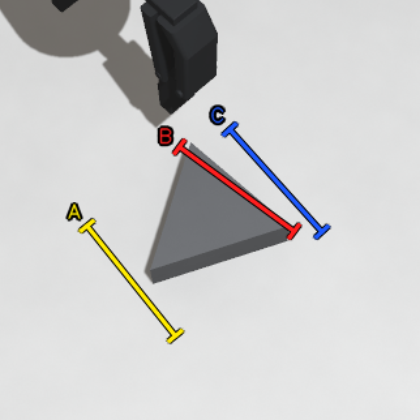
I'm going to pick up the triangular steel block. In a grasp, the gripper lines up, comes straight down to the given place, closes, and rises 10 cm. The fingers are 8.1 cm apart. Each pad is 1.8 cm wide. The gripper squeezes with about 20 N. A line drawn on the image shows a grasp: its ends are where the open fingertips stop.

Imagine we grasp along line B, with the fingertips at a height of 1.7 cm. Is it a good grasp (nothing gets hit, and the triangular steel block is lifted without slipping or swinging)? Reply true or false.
true
